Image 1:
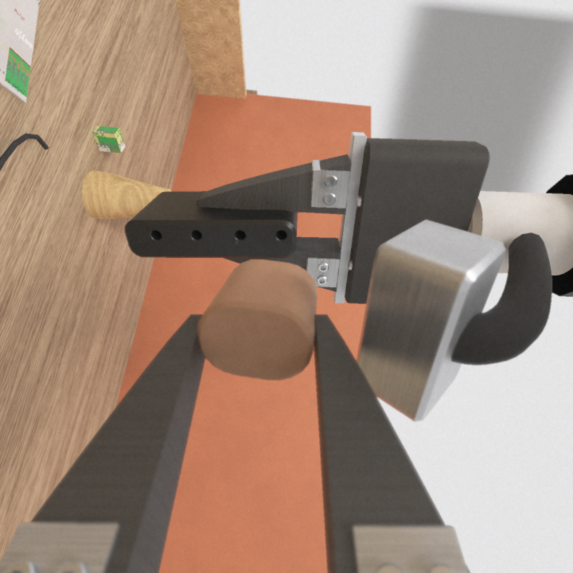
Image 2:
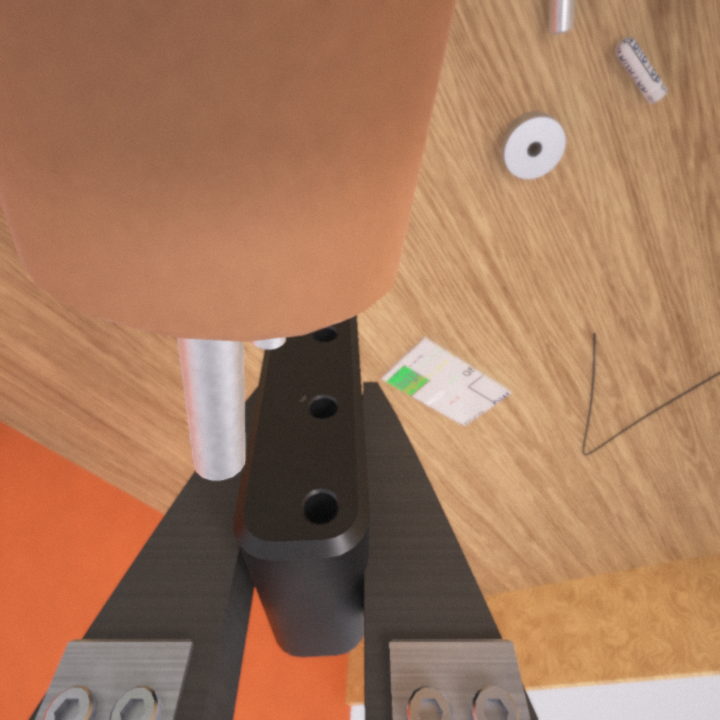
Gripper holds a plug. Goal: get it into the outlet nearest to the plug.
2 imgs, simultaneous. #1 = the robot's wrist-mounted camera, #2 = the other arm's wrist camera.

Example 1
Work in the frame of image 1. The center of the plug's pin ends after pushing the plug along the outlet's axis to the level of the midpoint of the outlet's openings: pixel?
[282, 248]
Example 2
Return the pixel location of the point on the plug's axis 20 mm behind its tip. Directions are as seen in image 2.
[245, 203]
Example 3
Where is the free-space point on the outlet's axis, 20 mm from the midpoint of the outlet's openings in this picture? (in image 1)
[255, 255]
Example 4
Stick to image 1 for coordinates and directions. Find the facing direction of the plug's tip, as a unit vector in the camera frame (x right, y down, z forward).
[0.11, -0.41, 0.91]
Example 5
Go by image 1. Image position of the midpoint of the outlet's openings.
[260, 235]
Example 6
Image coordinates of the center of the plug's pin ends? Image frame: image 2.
[247, 392]
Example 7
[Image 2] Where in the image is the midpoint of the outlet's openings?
[322, 451]
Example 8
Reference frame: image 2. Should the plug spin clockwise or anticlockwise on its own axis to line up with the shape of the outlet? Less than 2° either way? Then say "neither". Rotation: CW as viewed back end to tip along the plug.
anticlockwise
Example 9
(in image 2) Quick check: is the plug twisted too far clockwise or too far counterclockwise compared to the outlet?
clockwise
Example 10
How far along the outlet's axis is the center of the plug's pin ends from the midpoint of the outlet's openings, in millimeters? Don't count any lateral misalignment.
23.4 mm
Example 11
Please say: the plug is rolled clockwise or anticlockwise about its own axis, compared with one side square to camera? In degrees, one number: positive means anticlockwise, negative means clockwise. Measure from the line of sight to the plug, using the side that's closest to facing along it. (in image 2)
-14.8
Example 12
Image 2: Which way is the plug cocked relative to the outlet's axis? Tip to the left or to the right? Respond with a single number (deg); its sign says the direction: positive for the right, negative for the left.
-9.0
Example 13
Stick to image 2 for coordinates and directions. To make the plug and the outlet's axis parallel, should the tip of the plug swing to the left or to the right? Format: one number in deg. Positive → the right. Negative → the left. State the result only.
9.0
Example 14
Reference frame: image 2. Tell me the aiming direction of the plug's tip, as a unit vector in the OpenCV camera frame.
[-0.14, 0.78, 0.60]
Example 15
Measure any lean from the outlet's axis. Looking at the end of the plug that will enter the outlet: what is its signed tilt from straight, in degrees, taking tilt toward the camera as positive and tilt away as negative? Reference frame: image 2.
2.0°
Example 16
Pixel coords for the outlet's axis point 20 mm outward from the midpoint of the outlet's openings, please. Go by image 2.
[313, 355]
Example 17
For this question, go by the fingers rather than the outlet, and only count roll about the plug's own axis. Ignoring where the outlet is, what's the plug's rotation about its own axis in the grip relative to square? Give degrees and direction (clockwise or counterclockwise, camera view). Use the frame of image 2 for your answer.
5.7° clockwise
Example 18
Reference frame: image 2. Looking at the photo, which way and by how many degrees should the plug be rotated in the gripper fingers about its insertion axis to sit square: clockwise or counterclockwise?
counterclockwise, 5.7°
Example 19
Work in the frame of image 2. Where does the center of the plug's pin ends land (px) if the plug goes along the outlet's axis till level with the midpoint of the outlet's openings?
[275, 509]
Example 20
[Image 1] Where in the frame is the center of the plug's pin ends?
[278, 273]
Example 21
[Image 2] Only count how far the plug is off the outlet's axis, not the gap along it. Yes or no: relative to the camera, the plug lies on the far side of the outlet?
No
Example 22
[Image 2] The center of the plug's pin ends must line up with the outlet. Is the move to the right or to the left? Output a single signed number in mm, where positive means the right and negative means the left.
8.0
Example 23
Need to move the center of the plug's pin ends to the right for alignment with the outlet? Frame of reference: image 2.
yes
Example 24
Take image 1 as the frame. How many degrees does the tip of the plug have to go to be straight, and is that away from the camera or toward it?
7.5°, toward the camera
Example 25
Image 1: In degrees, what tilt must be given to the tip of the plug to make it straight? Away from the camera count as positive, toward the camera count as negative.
-7.5°
